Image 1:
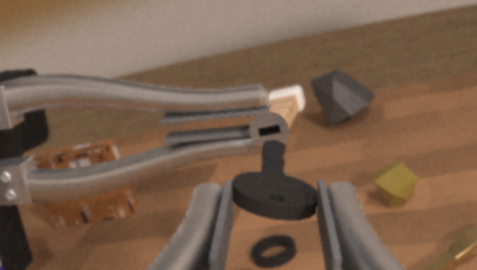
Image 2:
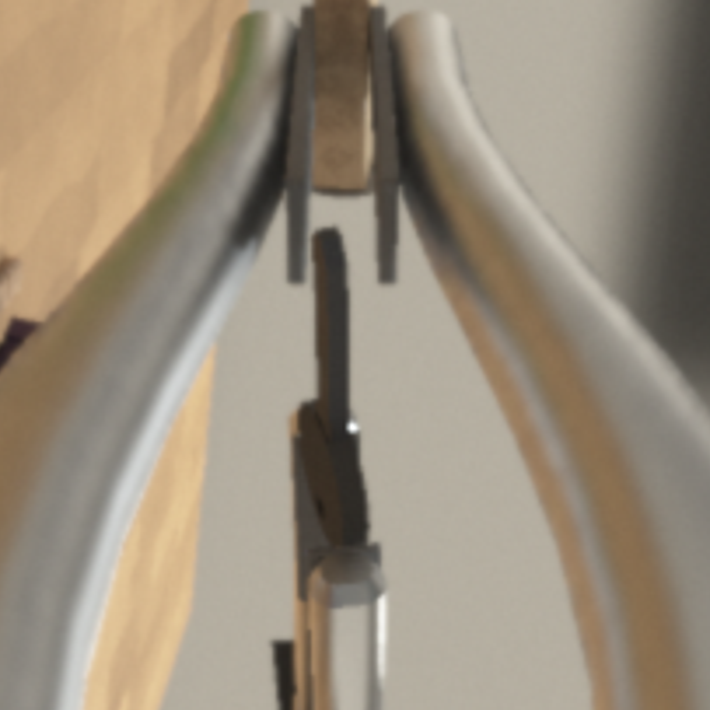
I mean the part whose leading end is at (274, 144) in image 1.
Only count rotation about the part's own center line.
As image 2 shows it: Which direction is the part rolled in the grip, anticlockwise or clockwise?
anticlockwise
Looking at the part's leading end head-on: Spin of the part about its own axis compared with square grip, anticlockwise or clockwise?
anticlockwise
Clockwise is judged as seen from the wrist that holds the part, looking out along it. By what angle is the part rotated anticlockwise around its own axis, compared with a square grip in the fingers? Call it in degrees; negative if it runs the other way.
-11
